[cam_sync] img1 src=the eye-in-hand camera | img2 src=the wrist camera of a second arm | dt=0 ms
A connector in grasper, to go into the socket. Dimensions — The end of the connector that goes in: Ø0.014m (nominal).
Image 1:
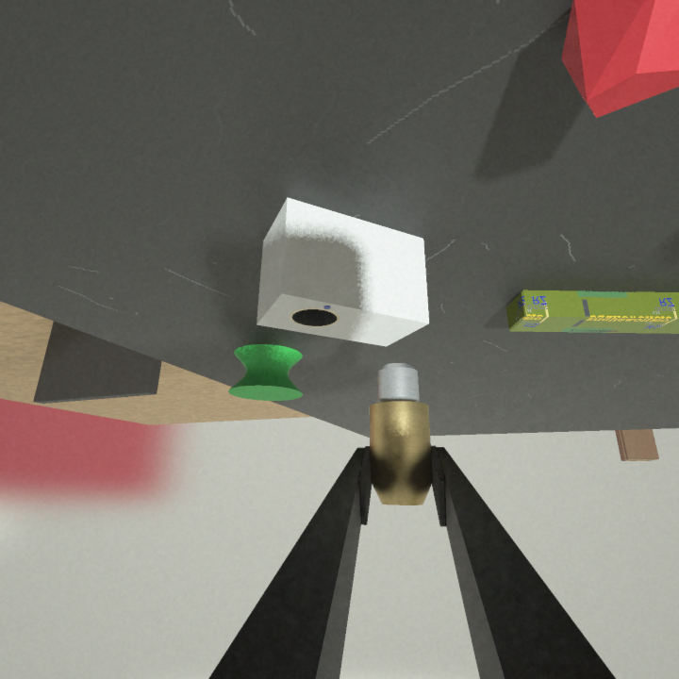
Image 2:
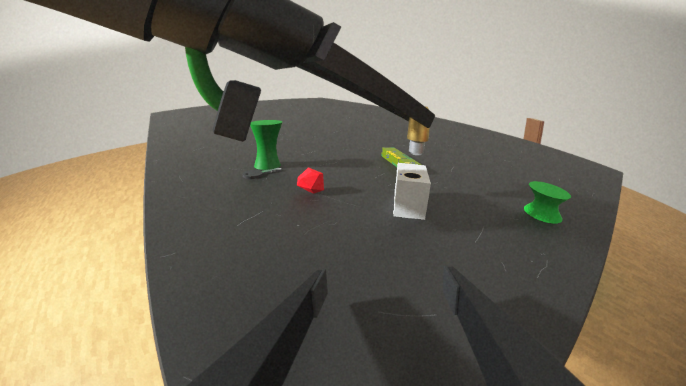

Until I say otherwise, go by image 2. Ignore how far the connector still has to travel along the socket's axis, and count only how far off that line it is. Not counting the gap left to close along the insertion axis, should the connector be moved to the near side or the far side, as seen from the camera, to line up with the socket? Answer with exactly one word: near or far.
near
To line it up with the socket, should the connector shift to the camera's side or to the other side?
the camera's side
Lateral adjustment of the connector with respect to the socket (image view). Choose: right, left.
Left
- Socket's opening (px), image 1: (314, 318)
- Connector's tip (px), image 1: (397, 366)
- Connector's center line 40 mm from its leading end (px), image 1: (401, 488)
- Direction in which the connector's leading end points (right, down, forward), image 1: [0.01, -0.94, 0.33]
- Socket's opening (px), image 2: (412, 175)
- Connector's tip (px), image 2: (416, 153)
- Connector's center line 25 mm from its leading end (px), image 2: (418, 127)
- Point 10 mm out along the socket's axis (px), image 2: (413, 164)
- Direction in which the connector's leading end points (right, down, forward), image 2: [-0.04, 0.92, 0.39]
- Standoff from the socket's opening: 11 mm
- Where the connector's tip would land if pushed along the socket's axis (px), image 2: (414, 165)
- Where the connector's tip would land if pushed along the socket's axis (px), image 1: (395, 337)
